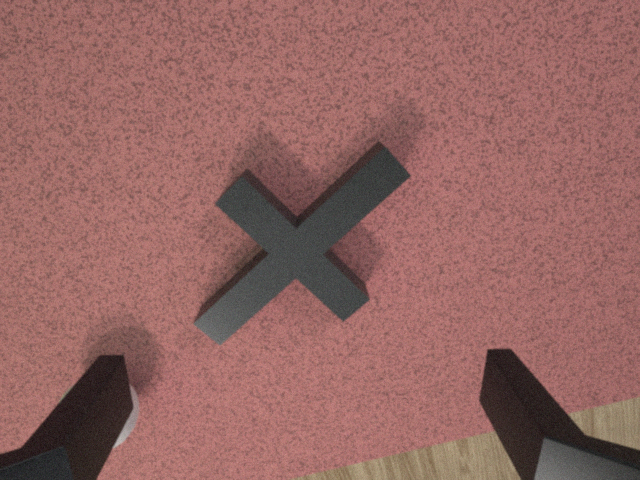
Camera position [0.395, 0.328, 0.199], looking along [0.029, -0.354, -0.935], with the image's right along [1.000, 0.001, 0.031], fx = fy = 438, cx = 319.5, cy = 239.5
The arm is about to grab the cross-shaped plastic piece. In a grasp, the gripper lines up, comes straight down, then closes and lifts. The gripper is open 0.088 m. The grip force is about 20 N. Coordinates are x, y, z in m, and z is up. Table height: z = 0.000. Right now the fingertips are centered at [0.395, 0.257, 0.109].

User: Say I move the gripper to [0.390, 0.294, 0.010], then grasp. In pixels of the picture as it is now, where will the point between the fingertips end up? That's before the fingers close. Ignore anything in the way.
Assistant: [294, 159]

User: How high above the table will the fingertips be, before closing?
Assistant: 0.010 m

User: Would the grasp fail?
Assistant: Yes.
